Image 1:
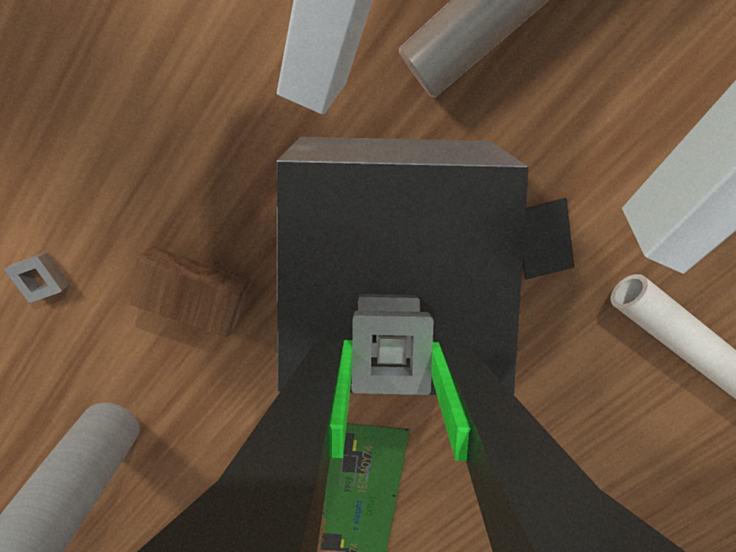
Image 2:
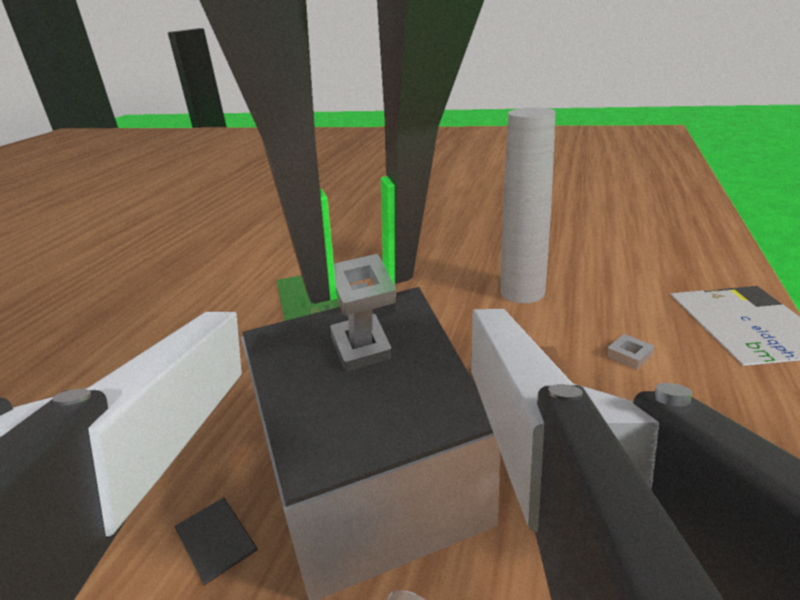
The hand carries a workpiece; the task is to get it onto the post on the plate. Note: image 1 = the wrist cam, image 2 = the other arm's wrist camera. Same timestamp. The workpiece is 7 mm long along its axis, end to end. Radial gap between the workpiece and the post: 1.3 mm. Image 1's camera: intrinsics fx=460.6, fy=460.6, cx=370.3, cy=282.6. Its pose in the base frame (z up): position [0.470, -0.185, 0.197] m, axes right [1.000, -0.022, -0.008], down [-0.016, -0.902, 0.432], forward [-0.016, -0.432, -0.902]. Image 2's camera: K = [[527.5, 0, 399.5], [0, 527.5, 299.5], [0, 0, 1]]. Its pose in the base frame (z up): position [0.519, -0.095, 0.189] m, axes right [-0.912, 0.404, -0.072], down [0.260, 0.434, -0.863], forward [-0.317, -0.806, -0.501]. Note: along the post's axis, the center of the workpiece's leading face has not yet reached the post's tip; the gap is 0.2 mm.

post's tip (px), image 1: (392, 350)
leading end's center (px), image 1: (390, 348)
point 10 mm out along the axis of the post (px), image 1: (394, 362)
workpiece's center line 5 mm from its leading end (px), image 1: (391, 353)
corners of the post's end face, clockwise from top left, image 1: (380, 338), (404, 339), (404, 363), (379, 362)
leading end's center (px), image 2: (361, 291)
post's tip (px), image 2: (359, 290)
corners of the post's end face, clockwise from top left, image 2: (348, 286), (365, 282), (370, 293), (354, 298)
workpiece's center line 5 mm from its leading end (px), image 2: (361, 280)
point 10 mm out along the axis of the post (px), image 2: (359, 269)
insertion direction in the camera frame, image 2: [-0.05, 0.68, 0.73]
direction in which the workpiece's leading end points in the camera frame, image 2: [-0.05, 0.68, 0.73]
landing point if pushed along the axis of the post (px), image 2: (361, 291)
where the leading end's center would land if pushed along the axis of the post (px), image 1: (390, 347)
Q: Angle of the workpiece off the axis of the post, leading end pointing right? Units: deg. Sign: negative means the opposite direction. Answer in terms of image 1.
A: 0
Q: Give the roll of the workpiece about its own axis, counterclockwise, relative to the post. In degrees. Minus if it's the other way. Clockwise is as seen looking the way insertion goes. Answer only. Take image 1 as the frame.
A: 0
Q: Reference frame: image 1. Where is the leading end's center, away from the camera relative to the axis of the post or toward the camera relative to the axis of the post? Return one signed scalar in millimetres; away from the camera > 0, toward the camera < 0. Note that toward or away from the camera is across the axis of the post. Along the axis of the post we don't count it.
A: -0.8
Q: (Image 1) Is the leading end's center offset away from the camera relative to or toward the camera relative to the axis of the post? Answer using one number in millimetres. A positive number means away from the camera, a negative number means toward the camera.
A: -0.8
